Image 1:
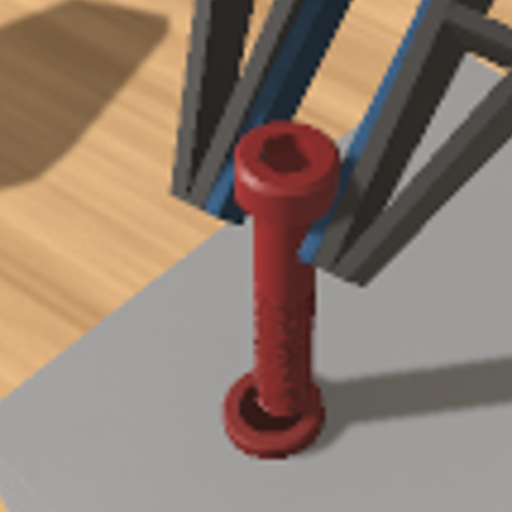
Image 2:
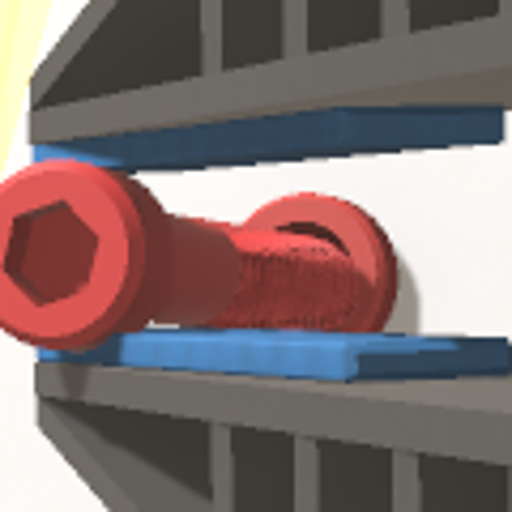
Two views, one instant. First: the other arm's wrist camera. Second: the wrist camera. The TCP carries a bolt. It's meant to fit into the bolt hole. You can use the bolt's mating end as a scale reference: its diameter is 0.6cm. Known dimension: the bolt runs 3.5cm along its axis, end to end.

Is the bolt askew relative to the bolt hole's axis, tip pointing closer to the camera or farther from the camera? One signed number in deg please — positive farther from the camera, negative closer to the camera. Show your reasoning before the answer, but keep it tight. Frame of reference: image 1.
If it were straight, the bolt would be seen about 34° from end-on
It's seen about 36° from end-on
Its rear end leans 36 - 34 = 2° farther from the camera, so its tip points closer to the camera
So: -2
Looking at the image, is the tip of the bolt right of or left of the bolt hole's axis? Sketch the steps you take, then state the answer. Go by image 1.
Tip at x=283, y=394, bolt hole at x=272, y=405
Gap along the axis ≈ 0.8 mm
Pushed straight in, it lands at x=284, y=398
Its miss has a component of 12.5 px right
Scale that way ≈ 9.7 px/mm
Offset = 12.5 / 9.7 = 1.3 mm
So: Right
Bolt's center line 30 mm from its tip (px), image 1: x=286, y=191
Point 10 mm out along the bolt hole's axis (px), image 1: x=263, y=348
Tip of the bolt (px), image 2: x=312, y=288
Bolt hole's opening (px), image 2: x=298, y=279
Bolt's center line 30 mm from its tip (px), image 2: x=92, y=259
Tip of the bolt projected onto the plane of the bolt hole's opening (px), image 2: x=318, y=289
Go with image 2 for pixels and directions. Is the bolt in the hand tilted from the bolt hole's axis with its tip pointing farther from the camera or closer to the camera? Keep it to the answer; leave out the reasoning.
Farther
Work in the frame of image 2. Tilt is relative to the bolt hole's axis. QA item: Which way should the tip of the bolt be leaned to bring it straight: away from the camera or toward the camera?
The tip should be leaned 5° toward the camera.
